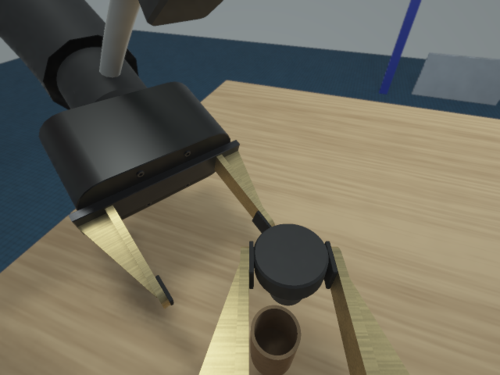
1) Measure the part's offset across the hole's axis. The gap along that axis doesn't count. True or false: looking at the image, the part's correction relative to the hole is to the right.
False
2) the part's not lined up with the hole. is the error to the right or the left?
to the right
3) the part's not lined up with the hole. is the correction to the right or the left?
to the left
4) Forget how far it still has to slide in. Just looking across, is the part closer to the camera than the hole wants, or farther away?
farther away
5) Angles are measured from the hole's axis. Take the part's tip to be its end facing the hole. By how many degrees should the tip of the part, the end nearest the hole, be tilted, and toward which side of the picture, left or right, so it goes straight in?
2.6° to the left
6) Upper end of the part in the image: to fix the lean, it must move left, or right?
right
